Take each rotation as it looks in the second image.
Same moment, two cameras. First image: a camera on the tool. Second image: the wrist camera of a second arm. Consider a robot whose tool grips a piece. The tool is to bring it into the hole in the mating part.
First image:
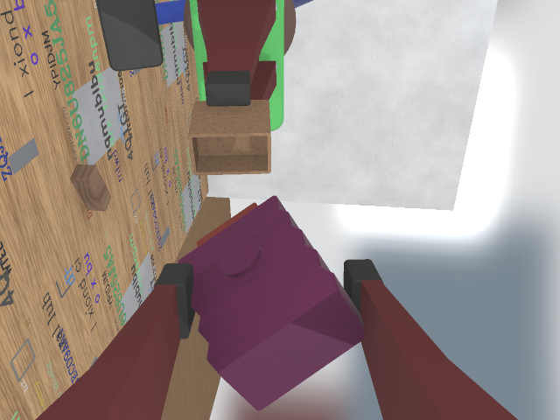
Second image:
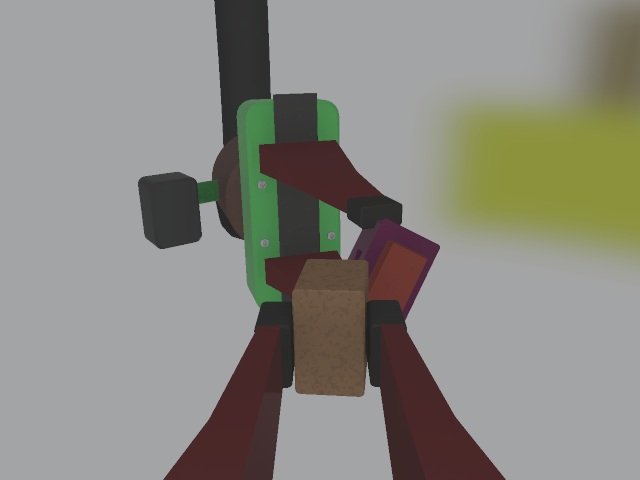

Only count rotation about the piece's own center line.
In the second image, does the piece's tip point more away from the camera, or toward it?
Toward

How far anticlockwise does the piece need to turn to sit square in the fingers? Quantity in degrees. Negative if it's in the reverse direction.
29

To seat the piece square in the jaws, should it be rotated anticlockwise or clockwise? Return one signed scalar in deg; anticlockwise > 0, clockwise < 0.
29
